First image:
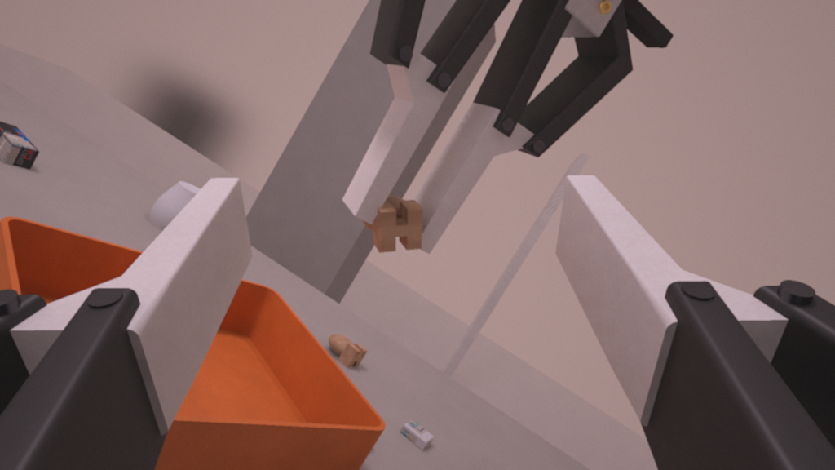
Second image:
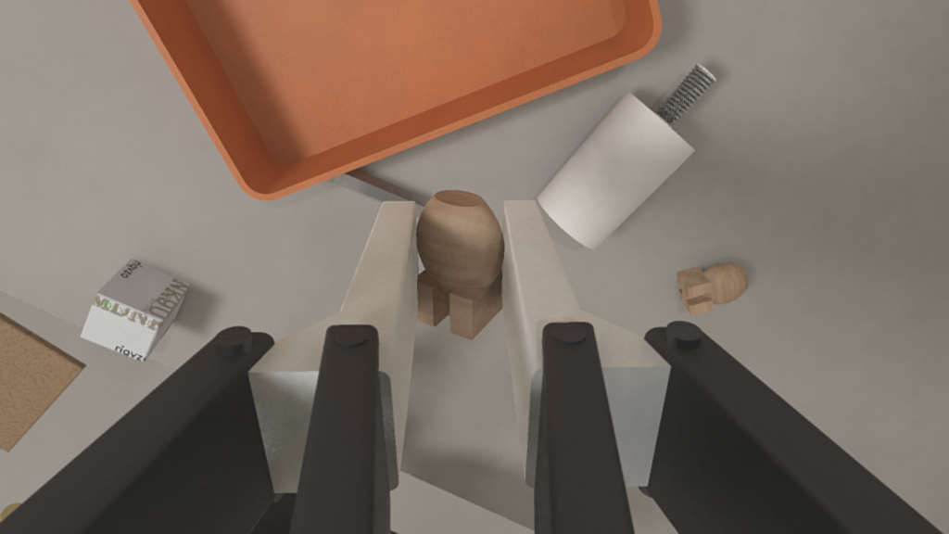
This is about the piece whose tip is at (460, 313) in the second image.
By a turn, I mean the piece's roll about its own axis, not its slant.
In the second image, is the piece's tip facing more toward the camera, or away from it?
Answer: away

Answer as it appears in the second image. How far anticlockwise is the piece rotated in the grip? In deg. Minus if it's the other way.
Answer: -32

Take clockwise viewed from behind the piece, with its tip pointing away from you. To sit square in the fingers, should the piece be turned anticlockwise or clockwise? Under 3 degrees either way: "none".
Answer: anticlockwise

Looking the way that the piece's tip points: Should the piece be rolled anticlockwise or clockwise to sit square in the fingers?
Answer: anticlockwise

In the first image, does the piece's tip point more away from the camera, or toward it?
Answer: toward

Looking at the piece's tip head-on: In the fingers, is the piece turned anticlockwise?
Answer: yes
